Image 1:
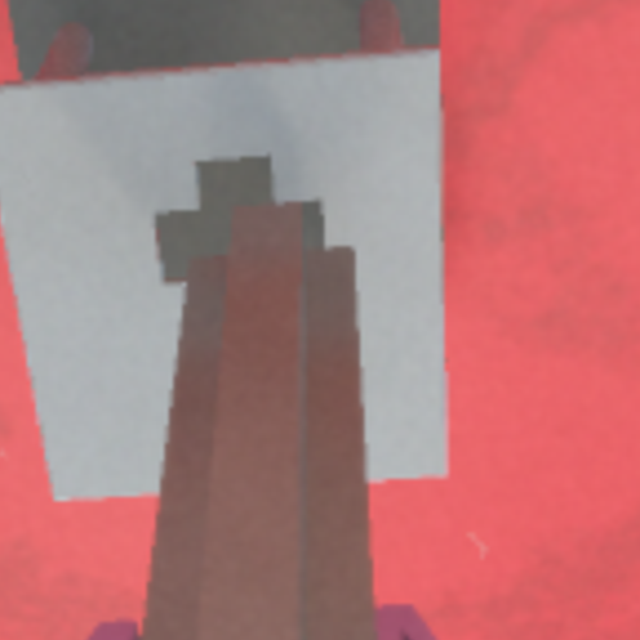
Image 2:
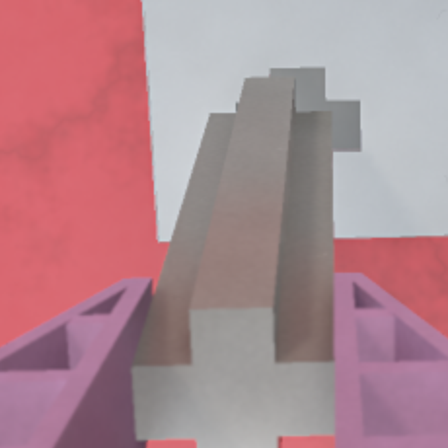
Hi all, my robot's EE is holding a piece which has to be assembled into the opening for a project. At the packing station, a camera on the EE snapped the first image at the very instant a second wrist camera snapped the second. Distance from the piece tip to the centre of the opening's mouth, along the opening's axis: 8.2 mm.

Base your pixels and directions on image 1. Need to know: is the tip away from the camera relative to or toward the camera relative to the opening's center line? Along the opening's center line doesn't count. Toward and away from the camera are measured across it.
away

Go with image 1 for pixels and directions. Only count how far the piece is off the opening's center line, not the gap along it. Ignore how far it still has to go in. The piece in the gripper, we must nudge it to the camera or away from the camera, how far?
To the camera, 0.9 mm.

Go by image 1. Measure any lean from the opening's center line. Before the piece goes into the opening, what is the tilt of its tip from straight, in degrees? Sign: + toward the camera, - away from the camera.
+3°

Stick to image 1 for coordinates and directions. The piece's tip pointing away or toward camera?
toward

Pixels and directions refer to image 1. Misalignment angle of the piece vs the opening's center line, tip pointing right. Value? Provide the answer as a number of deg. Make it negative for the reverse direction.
-1

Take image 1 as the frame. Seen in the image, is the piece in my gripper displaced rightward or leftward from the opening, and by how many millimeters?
Rightward, 4.0 mm

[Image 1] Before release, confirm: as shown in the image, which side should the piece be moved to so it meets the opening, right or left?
Left
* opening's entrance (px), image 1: (240, 242)
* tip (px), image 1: (274, 283)
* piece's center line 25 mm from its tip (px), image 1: (270, 399)
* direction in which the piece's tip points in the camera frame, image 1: [0.02, -0.64, 0.77]
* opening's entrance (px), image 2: (298, 127)
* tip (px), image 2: (271, 135)
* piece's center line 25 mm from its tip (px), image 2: (264, 191)
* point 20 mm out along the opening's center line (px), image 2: (296, 173)
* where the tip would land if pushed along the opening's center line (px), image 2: (273, 117)
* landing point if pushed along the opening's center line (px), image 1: (275, 253)

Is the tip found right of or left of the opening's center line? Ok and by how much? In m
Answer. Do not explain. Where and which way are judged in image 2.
left, 0.0039 m
